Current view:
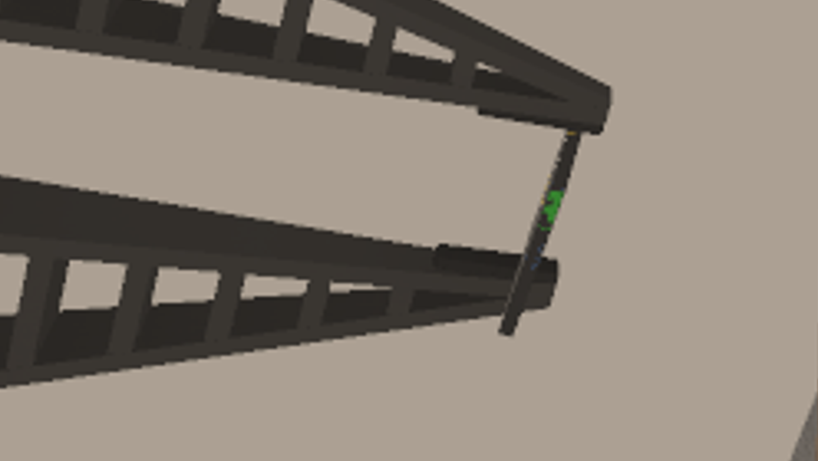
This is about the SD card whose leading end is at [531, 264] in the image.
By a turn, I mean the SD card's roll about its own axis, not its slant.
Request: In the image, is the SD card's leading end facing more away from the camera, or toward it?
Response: toward
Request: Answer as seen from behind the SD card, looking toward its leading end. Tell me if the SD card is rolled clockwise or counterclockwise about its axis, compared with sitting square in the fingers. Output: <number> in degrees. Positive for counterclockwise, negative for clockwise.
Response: 3
